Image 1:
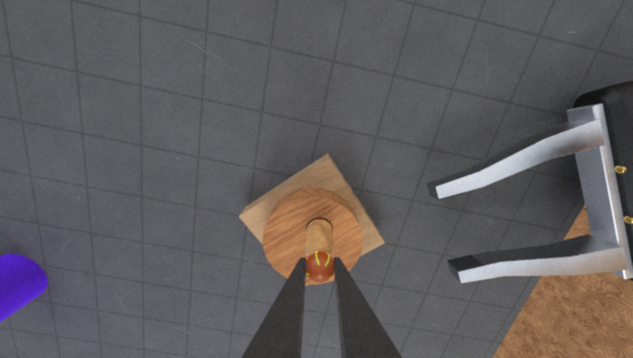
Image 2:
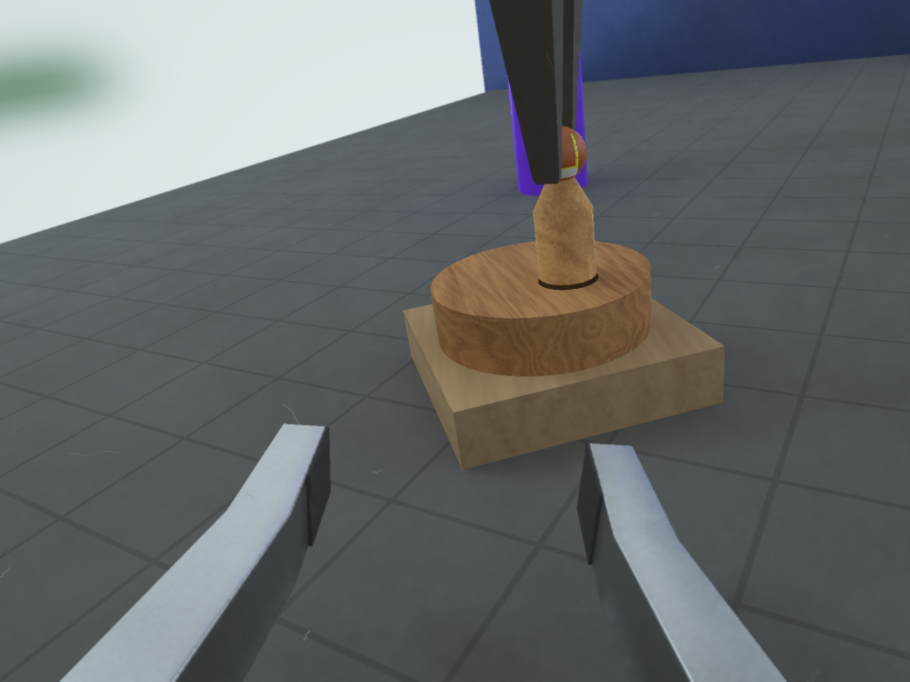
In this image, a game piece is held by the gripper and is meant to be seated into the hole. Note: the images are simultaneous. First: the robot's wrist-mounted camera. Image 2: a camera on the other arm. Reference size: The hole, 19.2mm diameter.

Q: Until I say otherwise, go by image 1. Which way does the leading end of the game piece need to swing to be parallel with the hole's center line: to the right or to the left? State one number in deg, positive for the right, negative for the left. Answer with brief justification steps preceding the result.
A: Leading end at (319, 230)
30 mm back along its center line: (319, 256)
If it were straight, that would be at (319, 256)
The difference has a component of 0.0 px to the right
At about 1.73 px/mm, that's 0.0 / 1.73 = 0.0 mm
Its tail end leans asin(0.0 / 30) = 0° that way
Answer: 0
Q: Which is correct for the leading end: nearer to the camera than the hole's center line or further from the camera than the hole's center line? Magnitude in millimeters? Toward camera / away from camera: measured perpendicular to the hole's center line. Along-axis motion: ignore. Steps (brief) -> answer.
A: Image 1: leading end at (319, 230), hole at (319, 229)
Image 2: leading end at (567, 275), hole at (568, 278)
Let g be the gap along the axis, d the offset away from image 1's camera, and s the offset to the right in image 1
s ≈ -0.1 mm
In image 1 it looks 0.6 mm out along the axis: 0.49 g + 0.87 d = 0.6
In image 2 it looks 1.0 mm out along the axis: 0.94 g + 0.07 d - 0.34 s = 1.0
Solving: g = 1.0 mm, d = 0.1 mm
Answer: Further, 0.1 mm
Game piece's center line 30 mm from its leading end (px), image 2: (560, 182)
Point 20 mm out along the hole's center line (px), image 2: (563, 218)
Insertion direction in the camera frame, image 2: [0.14, 0.90, 0.41]
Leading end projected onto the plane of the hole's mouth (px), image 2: (567, 278)
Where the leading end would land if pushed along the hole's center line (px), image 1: (319, 229)
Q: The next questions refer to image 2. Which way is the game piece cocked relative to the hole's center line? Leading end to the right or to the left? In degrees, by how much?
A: 0°
